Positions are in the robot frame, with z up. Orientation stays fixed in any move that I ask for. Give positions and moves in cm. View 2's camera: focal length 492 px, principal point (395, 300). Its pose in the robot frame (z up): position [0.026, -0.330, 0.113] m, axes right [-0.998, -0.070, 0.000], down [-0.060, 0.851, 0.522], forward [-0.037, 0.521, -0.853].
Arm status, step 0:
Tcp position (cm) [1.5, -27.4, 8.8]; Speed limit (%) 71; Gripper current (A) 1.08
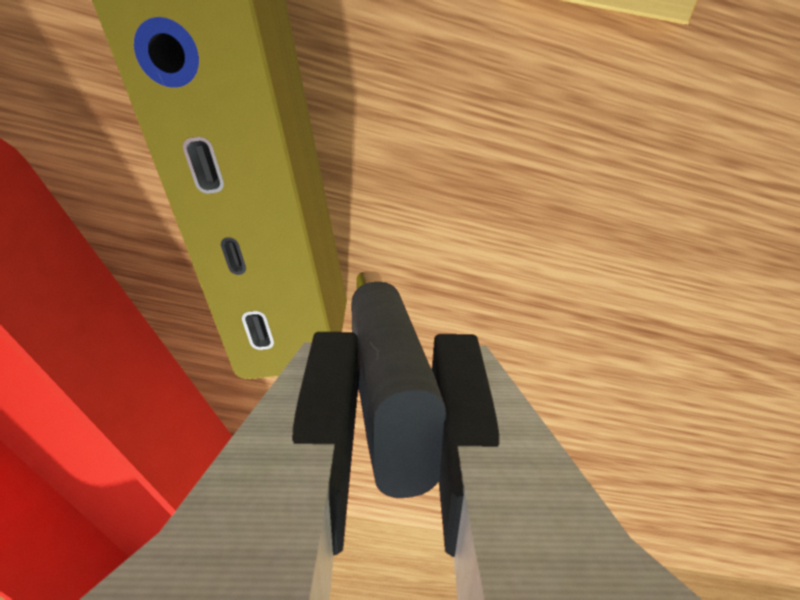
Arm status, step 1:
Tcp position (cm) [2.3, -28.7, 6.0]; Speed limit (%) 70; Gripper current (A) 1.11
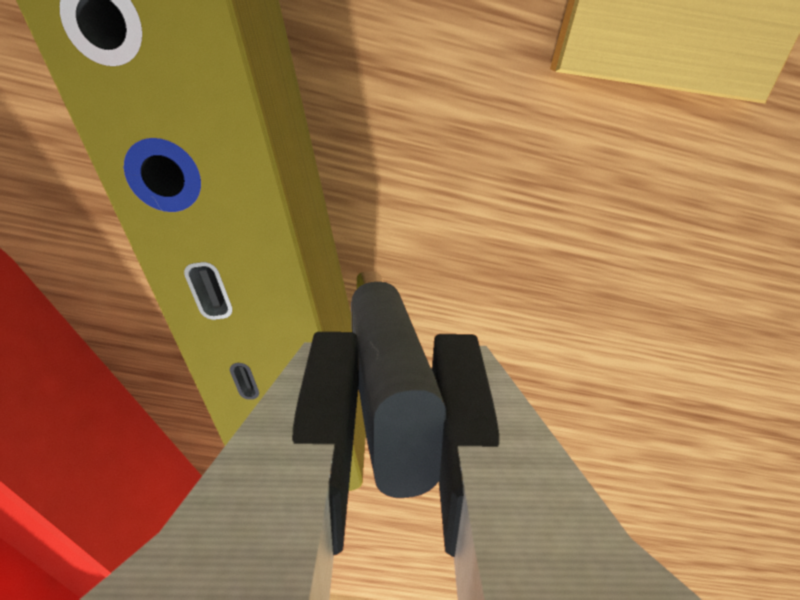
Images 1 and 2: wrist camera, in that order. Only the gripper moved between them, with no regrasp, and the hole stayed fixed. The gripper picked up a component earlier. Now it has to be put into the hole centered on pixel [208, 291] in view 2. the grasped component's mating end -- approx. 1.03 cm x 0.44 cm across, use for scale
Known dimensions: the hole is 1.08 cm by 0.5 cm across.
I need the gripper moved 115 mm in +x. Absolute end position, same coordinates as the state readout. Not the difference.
[13.8, -28.7, 6.0]
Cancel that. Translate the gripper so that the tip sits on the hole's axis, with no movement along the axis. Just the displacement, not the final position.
[3.0, 0.3, 0.0]
